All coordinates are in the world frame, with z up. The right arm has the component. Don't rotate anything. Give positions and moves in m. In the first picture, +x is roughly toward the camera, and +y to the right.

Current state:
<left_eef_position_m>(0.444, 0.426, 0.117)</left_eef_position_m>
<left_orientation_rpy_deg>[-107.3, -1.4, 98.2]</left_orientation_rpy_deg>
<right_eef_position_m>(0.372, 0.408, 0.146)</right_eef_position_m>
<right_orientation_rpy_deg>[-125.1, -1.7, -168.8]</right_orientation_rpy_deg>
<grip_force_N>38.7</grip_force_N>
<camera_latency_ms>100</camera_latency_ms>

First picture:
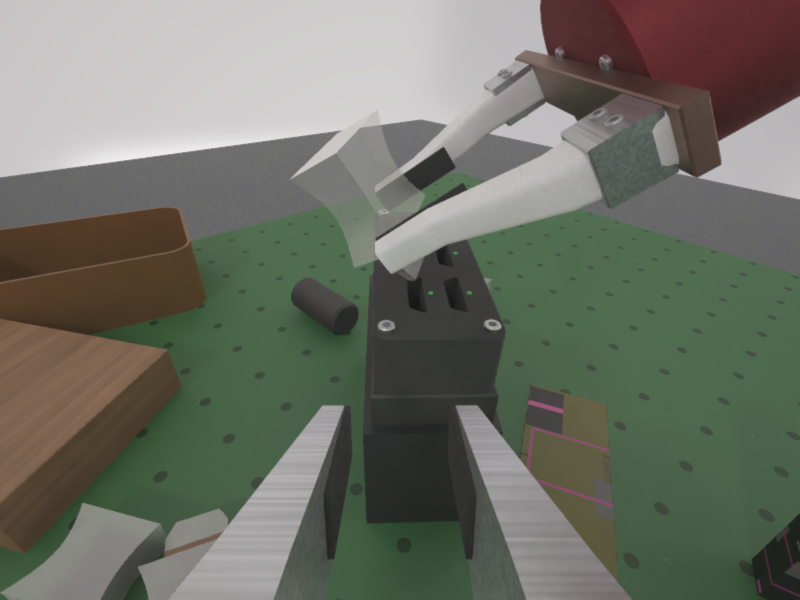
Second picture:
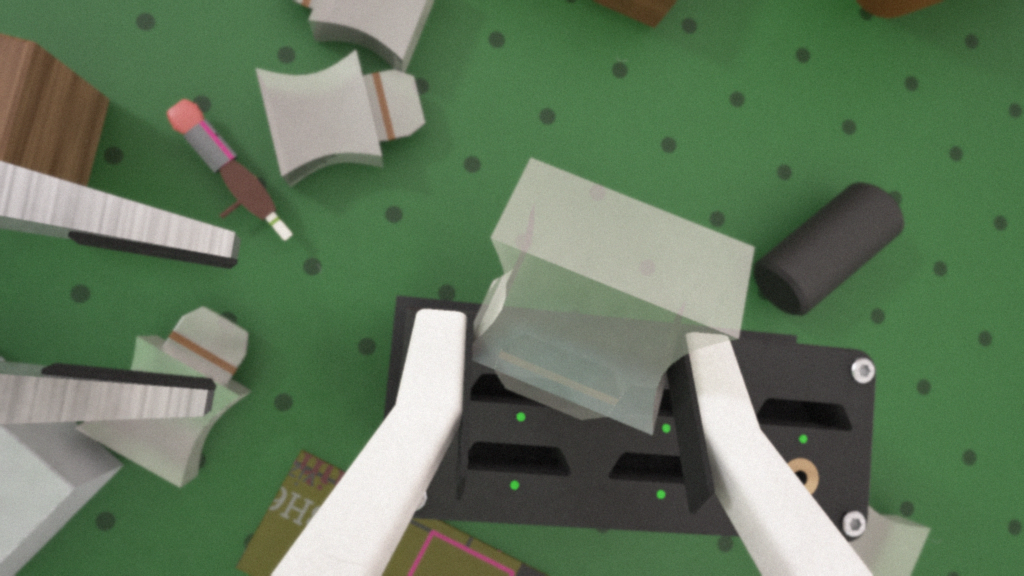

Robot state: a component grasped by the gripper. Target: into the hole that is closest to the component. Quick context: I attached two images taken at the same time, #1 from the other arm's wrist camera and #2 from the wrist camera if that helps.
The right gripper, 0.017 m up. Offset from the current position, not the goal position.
(0.000, 0.000, 0.017)
